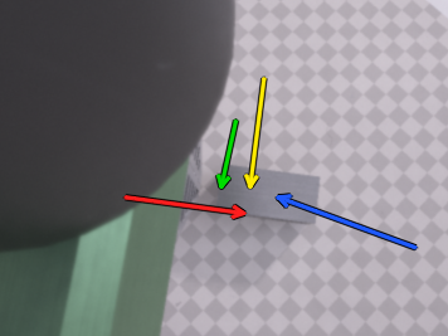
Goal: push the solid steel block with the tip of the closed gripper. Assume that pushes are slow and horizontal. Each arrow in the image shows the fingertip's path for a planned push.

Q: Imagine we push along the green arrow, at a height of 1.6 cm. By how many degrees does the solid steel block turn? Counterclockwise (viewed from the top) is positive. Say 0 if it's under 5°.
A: 31

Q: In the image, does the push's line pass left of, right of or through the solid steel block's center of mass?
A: Left of it

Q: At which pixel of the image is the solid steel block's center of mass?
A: (266, 195)

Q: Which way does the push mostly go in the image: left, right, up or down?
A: down

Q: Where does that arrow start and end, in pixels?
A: From (235, 121) to (221, 186)
